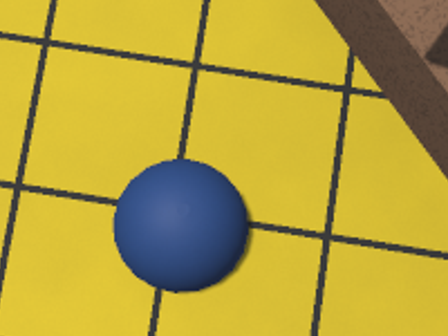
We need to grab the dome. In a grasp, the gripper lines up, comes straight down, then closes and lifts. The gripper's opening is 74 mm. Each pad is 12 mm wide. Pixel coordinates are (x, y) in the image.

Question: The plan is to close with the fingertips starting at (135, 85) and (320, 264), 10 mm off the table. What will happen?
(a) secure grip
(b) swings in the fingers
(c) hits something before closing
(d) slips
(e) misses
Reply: d
